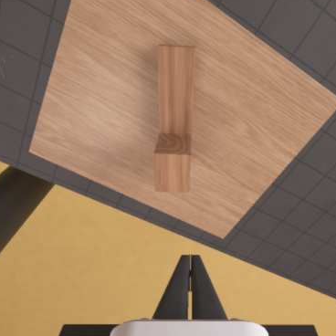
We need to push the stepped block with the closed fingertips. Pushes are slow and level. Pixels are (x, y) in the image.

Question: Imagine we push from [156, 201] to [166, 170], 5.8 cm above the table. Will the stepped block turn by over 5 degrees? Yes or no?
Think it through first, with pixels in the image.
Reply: In the image, it goes mostly up.
The center of mass is at [174, 139]. Projected to the push's height, it's at [173, 151].
The push's line passes through the center of mass.
Pushing up, through the center of mass, slides it with almost no turn.
Answer: No
